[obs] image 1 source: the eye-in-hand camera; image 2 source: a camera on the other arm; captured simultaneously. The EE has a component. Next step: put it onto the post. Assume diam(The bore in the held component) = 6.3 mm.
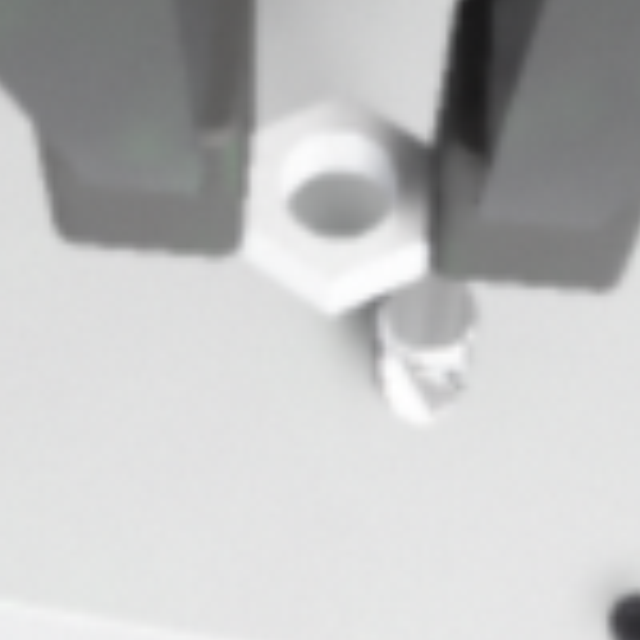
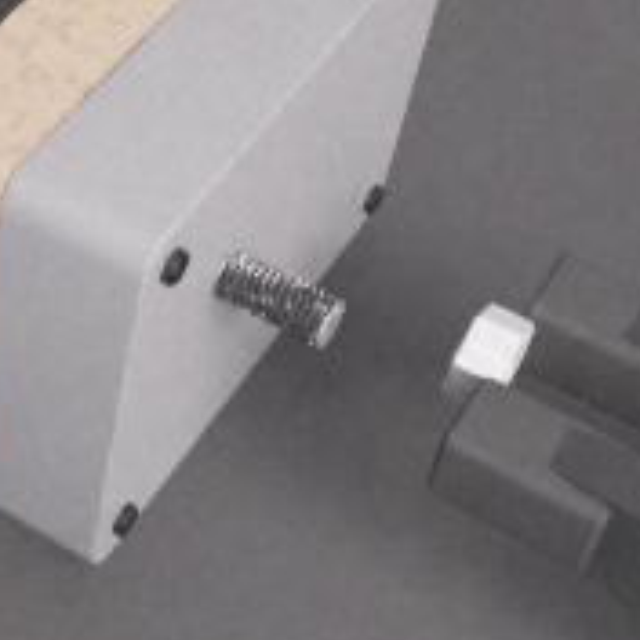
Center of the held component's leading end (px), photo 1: (337, 220)
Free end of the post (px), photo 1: (429, 312)
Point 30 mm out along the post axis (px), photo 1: (463, 112)
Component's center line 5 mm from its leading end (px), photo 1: (338, 187)
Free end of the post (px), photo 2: (331, 325)
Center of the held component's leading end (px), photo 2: (464, 348)
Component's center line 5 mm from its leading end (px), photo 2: (510, 370)
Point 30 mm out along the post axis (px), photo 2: (606, 463)
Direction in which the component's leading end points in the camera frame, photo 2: [-0.82, -0.42, 0.39]
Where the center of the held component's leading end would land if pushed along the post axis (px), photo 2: (355, 294)
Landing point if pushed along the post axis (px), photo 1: (333, 294)
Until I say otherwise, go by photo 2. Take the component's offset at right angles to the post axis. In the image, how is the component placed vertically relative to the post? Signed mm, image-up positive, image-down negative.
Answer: +4 mm
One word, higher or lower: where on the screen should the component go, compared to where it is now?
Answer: lower
